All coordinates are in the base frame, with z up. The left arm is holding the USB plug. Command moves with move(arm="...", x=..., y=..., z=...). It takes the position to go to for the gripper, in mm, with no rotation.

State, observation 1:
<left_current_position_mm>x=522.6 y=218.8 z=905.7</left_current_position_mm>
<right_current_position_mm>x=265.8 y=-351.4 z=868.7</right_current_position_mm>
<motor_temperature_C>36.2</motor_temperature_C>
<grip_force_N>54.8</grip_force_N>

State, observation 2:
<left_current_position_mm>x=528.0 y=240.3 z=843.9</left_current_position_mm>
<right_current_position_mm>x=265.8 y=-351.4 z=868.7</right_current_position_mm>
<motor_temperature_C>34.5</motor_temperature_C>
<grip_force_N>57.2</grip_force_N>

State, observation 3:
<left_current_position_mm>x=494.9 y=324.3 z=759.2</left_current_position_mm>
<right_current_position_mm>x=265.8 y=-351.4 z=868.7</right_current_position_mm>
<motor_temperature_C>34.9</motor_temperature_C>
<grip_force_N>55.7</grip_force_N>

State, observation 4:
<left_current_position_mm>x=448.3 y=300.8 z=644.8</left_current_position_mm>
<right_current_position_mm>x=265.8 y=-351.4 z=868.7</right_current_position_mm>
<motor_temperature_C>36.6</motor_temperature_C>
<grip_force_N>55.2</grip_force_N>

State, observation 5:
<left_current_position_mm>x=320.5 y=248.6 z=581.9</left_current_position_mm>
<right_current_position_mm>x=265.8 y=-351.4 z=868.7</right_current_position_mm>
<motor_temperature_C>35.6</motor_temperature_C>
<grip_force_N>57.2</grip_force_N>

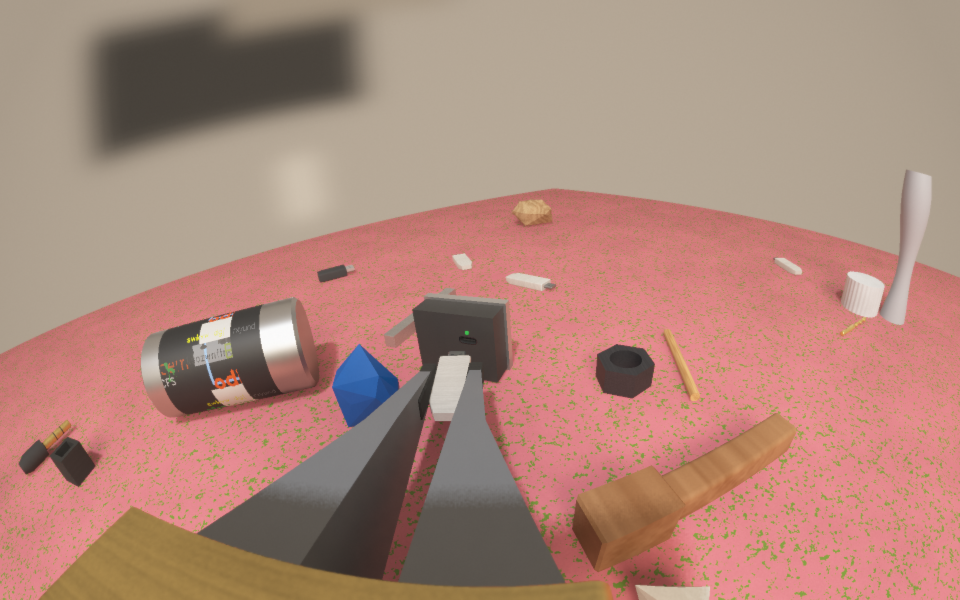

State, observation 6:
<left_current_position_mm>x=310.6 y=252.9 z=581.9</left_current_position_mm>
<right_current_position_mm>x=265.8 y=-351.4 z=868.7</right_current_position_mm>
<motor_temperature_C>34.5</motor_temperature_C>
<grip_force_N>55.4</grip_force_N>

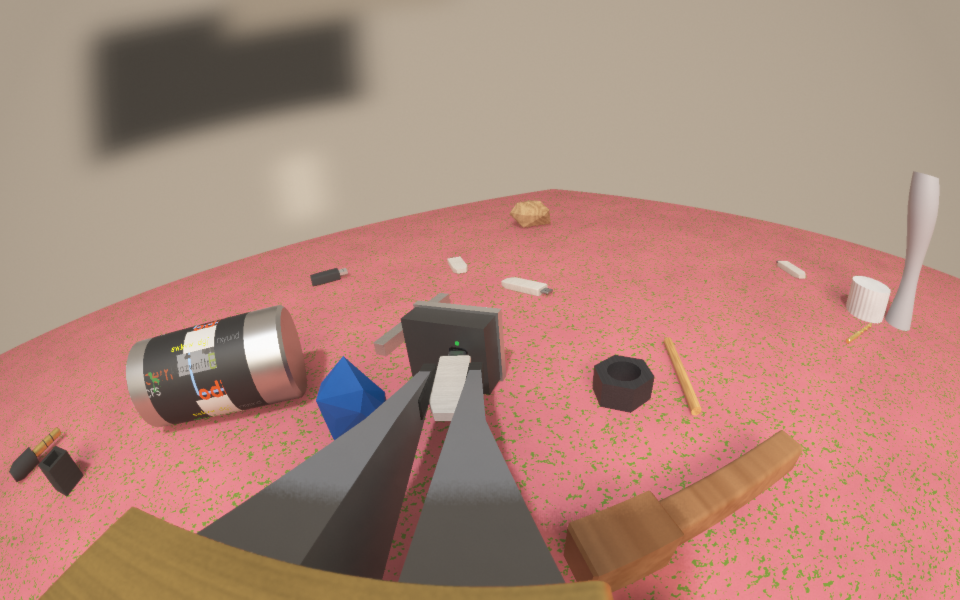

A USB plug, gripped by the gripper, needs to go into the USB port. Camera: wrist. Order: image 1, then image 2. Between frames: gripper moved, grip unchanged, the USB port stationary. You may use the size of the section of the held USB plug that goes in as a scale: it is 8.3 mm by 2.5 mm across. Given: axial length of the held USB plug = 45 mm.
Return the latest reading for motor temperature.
34.5 C
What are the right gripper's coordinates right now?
x=265.8 y=-351.4 z=868.7
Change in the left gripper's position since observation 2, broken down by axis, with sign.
x=-217.4 y=12.6 z=-262.0
